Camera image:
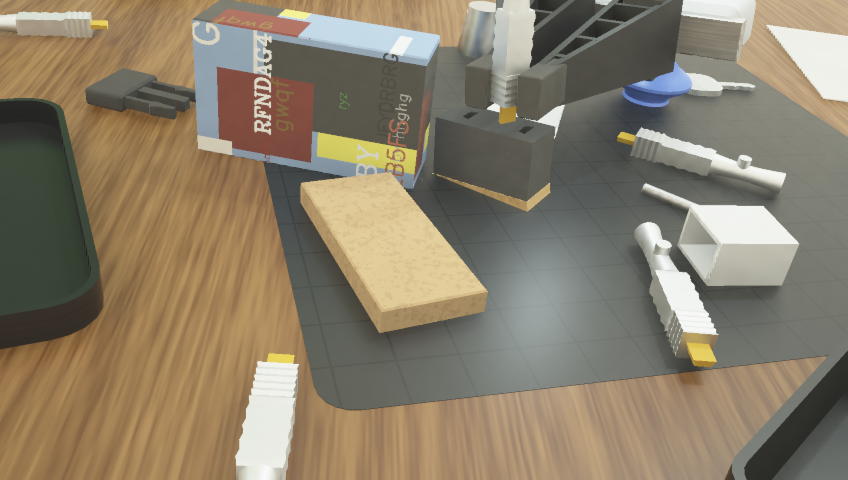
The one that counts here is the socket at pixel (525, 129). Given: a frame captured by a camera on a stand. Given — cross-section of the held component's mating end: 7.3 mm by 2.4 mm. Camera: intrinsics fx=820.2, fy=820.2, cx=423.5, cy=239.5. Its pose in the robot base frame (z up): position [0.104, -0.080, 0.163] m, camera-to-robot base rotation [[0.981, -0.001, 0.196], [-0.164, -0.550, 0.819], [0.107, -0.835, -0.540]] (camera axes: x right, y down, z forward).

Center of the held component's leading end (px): (506, 121)
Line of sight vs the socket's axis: 68°
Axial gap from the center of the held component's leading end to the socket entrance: 4.5 mm
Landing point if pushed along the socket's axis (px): (505, 132)
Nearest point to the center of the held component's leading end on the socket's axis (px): (526, 118)
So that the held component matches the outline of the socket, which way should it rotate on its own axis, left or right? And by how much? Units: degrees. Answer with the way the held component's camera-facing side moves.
26° right
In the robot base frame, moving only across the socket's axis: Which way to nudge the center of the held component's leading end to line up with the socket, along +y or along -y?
+y
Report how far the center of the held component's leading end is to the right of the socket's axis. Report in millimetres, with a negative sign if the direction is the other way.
-7.7
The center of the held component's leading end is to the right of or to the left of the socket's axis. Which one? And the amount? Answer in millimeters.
7.7 mm left
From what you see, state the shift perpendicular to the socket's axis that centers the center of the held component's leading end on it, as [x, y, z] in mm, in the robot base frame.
[8.8, 2.3, 0.4]
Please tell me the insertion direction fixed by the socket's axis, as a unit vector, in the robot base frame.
[0.07, -0.06, -1.00]
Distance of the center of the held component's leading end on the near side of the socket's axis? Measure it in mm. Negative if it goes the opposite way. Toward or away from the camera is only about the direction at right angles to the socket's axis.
4.8
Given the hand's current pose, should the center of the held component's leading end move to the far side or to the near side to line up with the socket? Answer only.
Far side
